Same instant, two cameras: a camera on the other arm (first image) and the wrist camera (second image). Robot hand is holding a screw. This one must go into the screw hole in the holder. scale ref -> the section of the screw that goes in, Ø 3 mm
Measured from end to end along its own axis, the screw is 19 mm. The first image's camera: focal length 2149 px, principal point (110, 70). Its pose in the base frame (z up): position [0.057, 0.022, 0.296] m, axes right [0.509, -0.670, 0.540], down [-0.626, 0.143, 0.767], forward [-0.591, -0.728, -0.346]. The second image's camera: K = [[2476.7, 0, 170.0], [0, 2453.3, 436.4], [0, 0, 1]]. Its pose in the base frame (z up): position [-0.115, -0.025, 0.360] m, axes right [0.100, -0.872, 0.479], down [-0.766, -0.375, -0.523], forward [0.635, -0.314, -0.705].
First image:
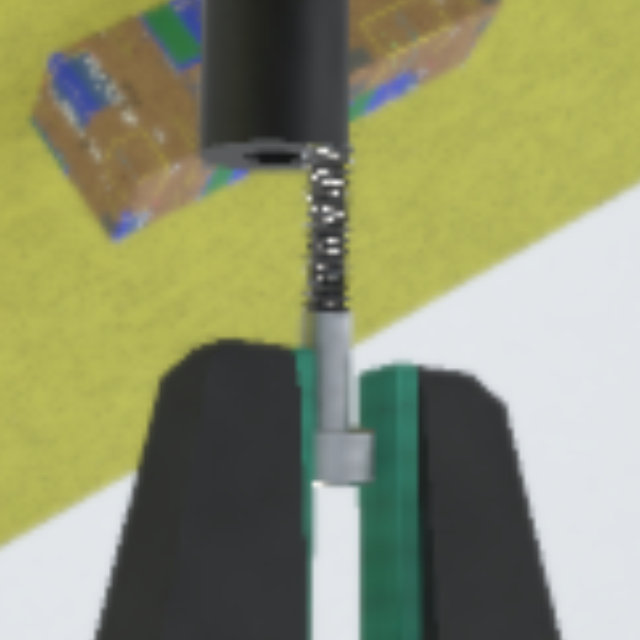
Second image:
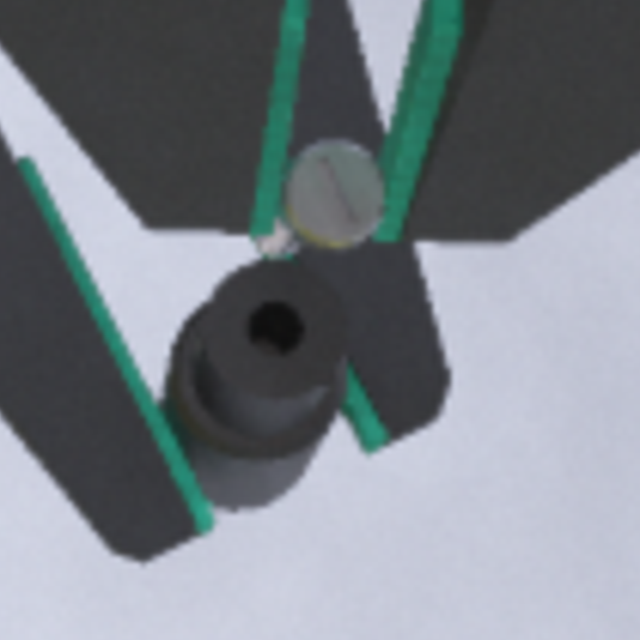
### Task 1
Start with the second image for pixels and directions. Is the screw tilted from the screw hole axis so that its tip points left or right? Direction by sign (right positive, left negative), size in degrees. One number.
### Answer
-7

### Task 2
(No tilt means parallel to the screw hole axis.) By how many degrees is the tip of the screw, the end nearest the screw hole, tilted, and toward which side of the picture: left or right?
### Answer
7° to the left

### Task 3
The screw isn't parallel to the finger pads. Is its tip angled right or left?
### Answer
left

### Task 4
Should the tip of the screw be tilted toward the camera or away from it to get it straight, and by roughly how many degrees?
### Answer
Toward the camera, 7°

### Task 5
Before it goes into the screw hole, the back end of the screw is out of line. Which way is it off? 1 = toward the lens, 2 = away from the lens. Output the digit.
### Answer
1

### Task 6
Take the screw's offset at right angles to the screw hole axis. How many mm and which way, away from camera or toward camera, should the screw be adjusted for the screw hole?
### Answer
5.6 mm toward the camera.
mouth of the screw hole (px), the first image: (273, 157)
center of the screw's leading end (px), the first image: (328, 146)
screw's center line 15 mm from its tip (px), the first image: (324, 416)
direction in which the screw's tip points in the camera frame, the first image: [0.02, -1.00, 0.08]
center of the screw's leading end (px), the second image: (277, 233)
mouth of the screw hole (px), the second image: (275, 328)
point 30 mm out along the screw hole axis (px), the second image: (329, 188)
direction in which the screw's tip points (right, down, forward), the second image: [-0.13, 0.03, 0.99]
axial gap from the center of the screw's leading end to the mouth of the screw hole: 0.4 mm
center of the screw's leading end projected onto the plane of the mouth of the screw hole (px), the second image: (276, 235)
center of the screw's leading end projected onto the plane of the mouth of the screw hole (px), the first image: (329, 139)

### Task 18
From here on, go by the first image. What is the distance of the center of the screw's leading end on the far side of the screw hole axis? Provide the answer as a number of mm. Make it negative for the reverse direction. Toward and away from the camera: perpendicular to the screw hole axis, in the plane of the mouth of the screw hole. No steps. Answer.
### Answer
-5.0

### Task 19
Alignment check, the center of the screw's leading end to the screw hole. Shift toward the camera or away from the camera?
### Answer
away
